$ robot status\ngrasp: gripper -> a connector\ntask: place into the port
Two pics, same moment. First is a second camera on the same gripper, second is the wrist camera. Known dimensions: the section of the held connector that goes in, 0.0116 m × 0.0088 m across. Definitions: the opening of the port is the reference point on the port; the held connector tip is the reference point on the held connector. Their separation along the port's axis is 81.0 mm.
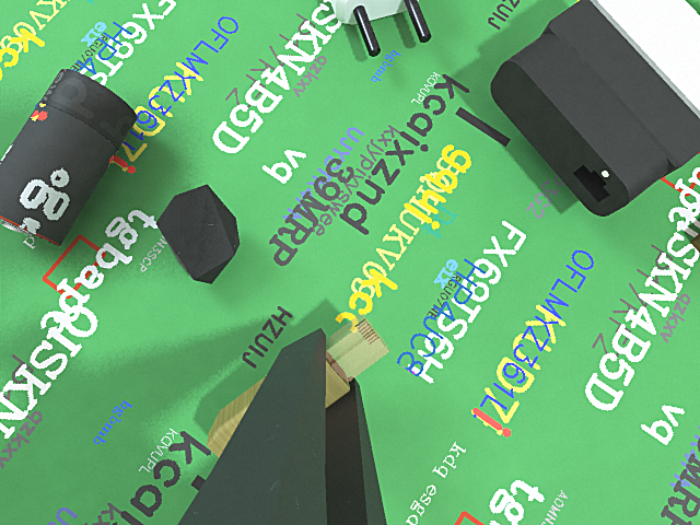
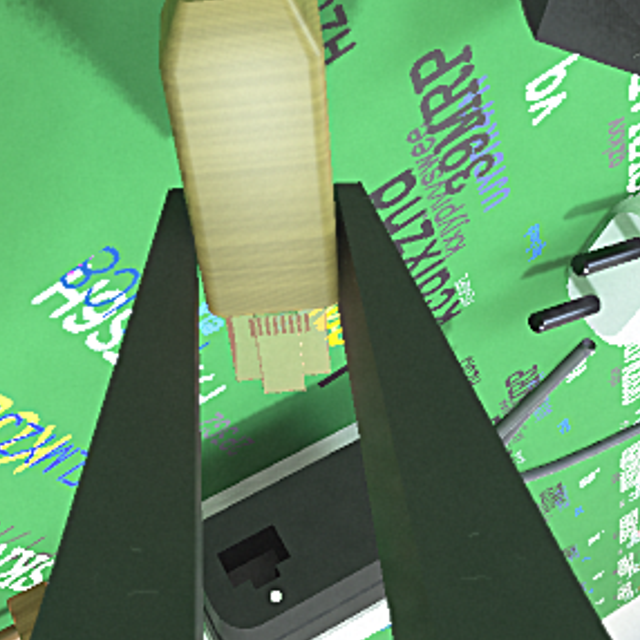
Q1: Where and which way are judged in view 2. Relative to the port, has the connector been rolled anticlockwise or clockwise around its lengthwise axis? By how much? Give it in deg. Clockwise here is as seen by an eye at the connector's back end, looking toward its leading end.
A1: Clockwise, 25°
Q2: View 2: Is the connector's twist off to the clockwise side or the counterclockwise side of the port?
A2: clockwise
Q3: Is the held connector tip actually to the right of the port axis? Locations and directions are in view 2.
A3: Yes
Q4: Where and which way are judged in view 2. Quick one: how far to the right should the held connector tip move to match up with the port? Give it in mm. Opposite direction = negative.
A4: -5
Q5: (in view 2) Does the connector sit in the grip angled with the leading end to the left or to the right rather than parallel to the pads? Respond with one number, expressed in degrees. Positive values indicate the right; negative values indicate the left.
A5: 6
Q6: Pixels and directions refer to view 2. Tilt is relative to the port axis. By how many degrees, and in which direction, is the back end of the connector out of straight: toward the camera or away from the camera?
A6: 10°, away from the camera
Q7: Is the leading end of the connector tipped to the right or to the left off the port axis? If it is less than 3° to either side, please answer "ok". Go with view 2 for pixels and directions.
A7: Right
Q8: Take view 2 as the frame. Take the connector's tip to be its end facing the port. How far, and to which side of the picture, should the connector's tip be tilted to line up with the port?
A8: 5° to the left
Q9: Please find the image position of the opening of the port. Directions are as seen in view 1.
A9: [591, 183]
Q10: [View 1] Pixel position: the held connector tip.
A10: [375, 331]
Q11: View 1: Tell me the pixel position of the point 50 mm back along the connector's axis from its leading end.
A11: [235, 437]
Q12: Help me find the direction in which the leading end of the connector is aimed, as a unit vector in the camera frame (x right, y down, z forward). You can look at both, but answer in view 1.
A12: [0.80, -0.60, -0.04]
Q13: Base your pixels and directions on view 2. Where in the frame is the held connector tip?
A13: [282, 356]
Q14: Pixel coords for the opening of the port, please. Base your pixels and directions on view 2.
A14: [253, 555]
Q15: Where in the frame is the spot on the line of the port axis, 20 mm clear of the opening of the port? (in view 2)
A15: [251, 519]
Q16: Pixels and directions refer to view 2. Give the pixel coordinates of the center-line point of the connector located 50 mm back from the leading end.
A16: [239, 27]
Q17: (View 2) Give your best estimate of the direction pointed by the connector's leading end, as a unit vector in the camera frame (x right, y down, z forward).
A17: [0.11, 0.71, 0.70]
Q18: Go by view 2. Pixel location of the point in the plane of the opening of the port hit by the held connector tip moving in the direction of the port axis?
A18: [280, 555]
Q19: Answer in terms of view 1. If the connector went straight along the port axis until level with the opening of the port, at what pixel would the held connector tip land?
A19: [585, 170]
